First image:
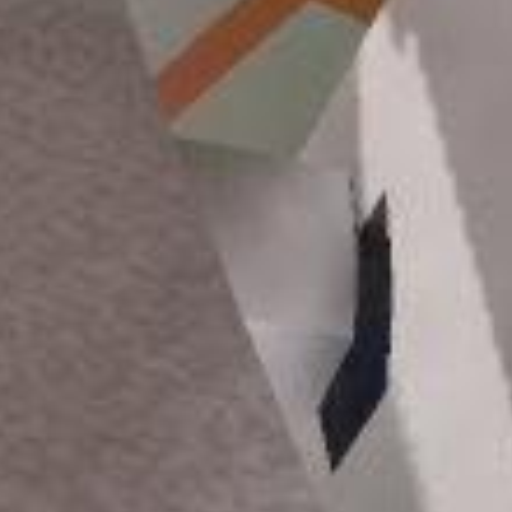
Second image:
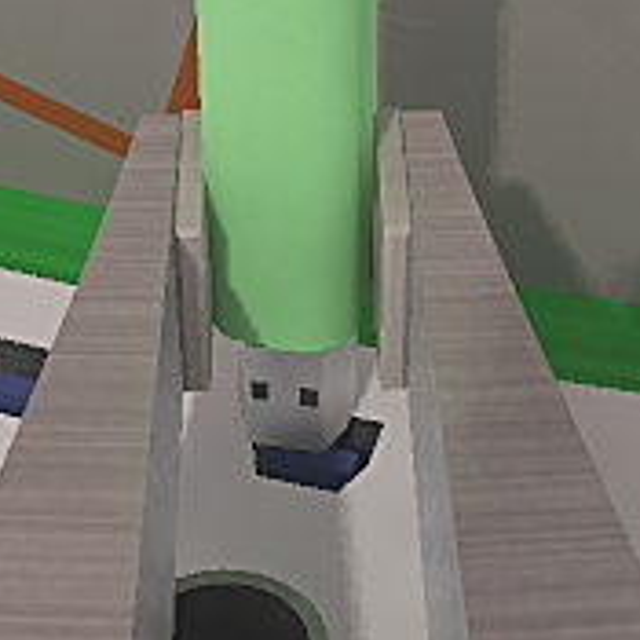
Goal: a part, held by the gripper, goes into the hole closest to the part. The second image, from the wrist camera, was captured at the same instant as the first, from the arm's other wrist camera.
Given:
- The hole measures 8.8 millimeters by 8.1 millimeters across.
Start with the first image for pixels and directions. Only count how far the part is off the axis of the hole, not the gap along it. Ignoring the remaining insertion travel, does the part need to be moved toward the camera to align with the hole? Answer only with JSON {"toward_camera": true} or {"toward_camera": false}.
{"toward_camera": true}

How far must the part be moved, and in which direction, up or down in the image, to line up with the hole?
1.0 mm down

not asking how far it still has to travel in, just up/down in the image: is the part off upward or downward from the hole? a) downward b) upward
b
